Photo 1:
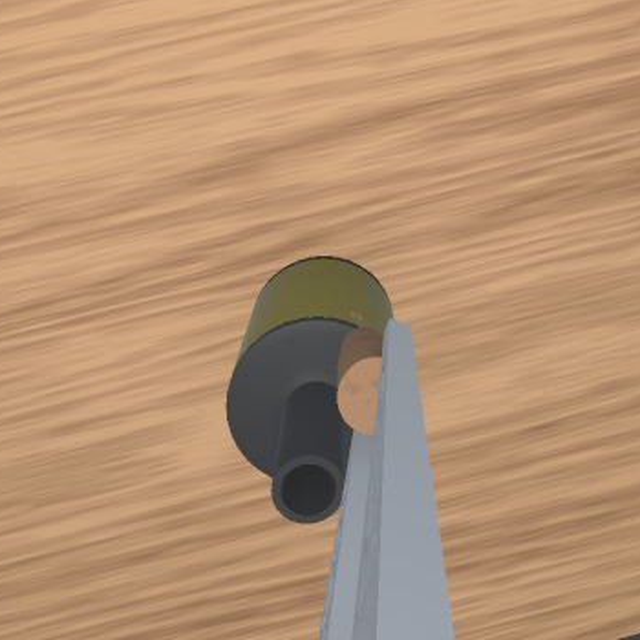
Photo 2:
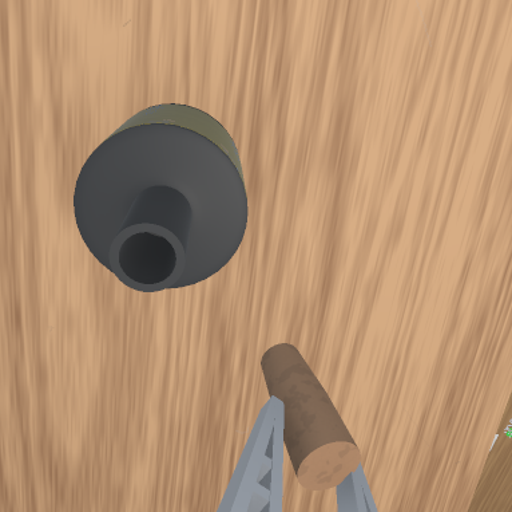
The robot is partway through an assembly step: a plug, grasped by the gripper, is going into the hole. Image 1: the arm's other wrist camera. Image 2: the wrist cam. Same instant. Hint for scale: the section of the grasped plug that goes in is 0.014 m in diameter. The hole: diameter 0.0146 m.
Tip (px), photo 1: [363, 349]
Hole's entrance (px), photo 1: [308, 489]
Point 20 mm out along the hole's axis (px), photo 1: [303, 546]
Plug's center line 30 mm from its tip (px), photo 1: [372, 385]
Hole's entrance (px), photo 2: [147, 258]
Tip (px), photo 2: [280, 359]
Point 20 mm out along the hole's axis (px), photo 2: [136, 292]
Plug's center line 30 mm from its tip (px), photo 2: [318, 442]
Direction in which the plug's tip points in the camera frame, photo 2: [-0.30, -0.48, 0.83]
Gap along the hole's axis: 7 mm
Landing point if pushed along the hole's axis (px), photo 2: [277, 345]
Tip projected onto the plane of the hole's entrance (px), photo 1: [363, 336]
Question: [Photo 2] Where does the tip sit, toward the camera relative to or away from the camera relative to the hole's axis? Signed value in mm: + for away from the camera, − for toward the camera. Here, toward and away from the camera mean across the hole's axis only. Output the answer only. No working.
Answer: 27
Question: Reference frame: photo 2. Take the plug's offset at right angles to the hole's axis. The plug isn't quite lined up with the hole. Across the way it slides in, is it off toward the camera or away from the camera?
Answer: away
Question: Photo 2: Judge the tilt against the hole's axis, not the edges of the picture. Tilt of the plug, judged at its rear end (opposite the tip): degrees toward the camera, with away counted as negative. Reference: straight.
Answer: -6°
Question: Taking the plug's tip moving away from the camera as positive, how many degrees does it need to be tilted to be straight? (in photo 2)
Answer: 6°
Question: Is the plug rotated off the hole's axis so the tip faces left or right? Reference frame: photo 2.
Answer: Left
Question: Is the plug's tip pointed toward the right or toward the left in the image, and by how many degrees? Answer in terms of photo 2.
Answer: Toward the left, 11°
